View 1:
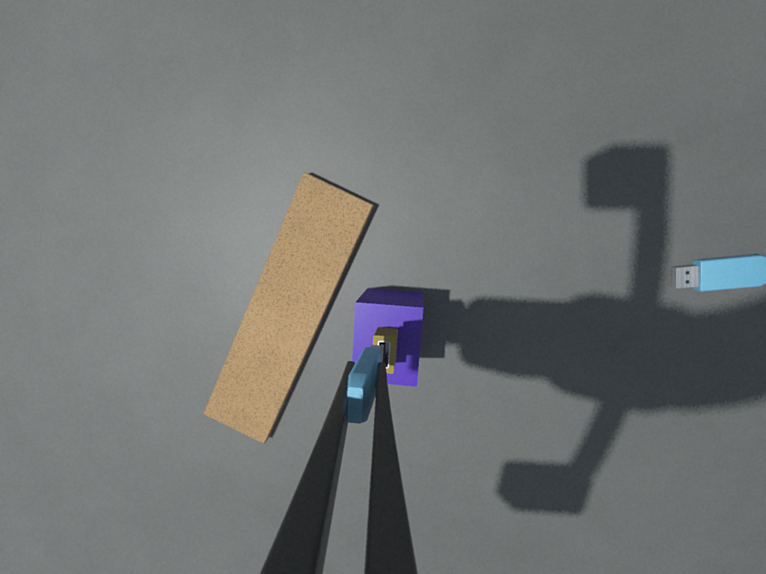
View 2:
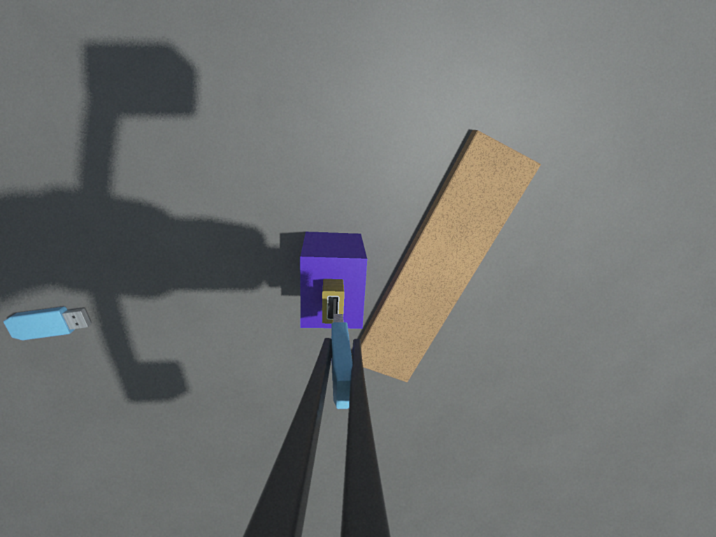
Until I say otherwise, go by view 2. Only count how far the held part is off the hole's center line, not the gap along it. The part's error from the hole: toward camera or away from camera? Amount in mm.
Away from camera, 3 mm.
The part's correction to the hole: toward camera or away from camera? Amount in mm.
Toward camera, 3 mm.
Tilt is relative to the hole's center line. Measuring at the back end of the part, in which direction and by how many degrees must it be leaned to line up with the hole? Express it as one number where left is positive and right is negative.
+2°
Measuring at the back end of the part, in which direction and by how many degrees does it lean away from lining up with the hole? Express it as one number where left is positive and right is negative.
-2°
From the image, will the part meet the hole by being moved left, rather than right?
Yes
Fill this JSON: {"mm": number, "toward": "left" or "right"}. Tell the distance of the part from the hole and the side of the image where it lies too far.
{"mm": 2, "toward": "right"}
